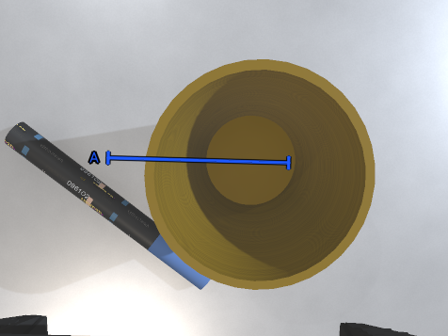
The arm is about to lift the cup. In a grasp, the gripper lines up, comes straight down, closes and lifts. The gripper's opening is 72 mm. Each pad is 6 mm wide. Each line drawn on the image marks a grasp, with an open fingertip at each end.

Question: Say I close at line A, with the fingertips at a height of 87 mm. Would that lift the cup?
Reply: Yes.
